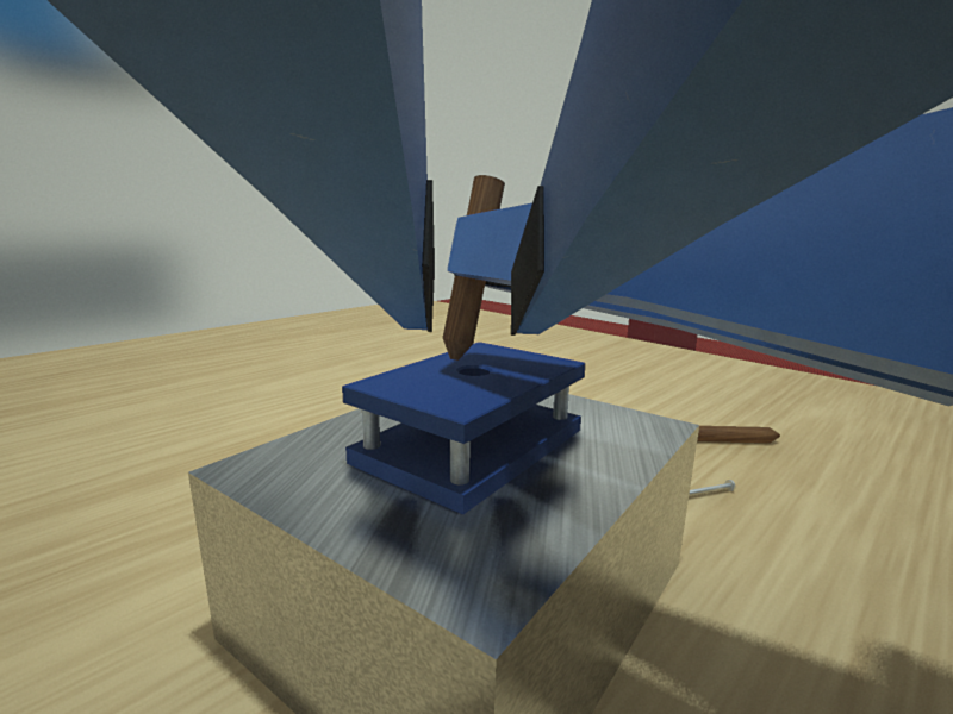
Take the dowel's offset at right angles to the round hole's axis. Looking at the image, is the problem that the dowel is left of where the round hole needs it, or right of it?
It's left of it.
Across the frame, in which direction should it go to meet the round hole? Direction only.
right
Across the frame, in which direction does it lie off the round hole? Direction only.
left
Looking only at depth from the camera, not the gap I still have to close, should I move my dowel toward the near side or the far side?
Toward the far side.
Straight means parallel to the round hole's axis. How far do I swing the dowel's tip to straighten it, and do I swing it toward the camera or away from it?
16°, away from the camera
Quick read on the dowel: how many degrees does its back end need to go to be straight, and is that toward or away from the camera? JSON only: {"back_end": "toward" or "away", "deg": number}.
{"back_end": "toward", "deg": 16}
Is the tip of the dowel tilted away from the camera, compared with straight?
No
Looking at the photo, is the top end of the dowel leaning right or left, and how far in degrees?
Right, 11°
